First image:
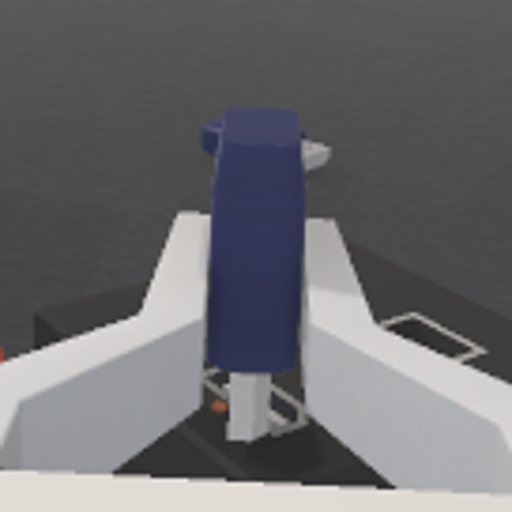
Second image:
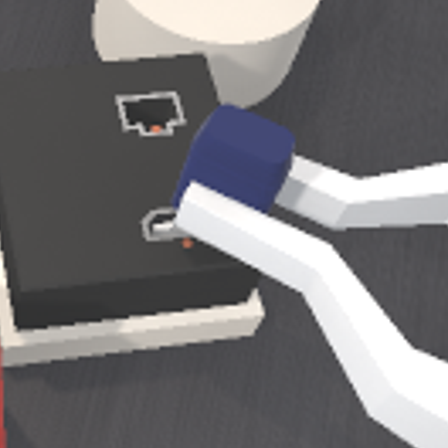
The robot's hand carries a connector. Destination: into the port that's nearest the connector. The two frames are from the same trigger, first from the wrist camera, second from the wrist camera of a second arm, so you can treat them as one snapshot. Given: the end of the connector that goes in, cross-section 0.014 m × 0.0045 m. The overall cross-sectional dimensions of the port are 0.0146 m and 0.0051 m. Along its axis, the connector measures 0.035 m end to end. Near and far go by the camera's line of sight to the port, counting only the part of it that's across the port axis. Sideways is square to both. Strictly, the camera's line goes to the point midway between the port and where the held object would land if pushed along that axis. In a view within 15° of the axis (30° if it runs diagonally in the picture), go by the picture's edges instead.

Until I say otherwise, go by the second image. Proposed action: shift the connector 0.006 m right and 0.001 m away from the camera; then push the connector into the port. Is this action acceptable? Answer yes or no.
No. That move goes the wrong way. Twist the connector 37.1 degrees counterclockwise, as seen from its upper end. Shift the connector 0.006 m left and 0.001 m away from the camera. Then slide it straight in.
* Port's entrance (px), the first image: [255, 396]
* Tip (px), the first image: [248, 410]
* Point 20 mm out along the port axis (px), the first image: [263, 241]
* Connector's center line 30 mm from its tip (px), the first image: [259, 164]
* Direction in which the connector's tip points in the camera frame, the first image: [-0.04, 0.98, 0.18]
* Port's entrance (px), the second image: [181, 222]
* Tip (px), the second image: [207, 233]
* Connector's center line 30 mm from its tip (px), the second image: [244, 148]
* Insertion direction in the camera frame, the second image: [-0.05, 0.44, 0.90]
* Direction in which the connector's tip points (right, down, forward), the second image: [-0.05, 0.44, 0.90]
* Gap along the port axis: 0.002 m
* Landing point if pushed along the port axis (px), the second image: [205, 237]
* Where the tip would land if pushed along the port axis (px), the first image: [247, 422]
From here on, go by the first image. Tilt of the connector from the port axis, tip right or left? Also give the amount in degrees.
0.0 degrees
